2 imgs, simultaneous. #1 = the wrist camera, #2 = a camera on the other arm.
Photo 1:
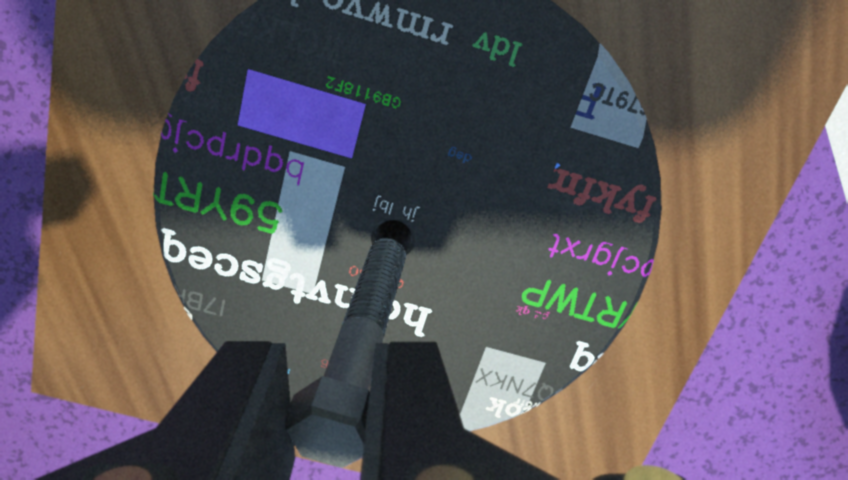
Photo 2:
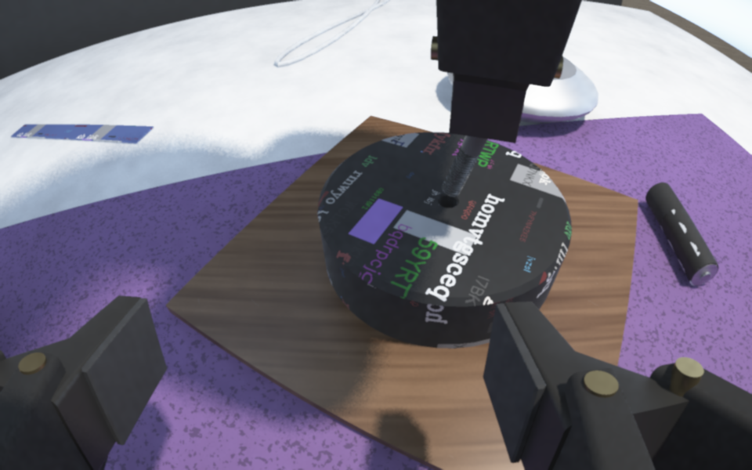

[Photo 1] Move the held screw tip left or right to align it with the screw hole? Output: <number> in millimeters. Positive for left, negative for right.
-0.4
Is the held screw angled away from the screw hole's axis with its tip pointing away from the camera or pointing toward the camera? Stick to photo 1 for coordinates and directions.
Toward
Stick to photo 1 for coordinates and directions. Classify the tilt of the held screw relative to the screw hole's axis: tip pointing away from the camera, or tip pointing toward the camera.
Toward
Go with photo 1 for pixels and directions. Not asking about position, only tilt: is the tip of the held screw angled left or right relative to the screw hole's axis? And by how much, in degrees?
Right, 4°
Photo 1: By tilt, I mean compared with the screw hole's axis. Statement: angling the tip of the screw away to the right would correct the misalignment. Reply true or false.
false
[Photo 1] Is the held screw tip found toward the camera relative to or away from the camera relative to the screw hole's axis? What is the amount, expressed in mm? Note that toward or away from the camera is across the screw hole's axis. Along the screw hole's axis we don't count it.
Away, 0.6 mm
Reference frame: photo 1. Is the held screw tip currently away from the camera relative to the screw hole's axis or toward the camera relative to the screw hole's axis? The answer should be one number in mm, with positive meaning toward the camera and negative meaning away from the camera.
-0.6
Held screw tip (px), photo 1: (387,252)
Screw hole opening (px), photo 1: (393,238)
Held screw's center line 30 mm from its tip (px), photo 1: (338,406)
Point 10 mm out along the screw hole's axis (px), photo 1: (388,263)
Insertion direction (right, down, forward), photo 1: [0.02, -0.37, 0.93]
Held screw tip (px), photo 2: (450,189)
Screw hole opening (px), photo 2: (447,200)
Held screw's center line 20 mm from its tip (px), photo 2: (473,143)
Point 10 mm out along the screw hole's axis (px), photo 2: (450,175)
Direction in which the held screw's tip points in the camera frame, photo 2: [-0.19, 0.56, 0.81]
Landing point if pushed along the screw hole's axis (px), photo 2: (449,201)
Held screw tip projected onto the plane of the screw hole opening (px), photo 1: (390,241)
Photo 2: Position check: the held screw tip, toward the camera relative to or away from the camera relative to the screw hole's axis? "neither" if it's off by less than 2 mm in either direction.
neither
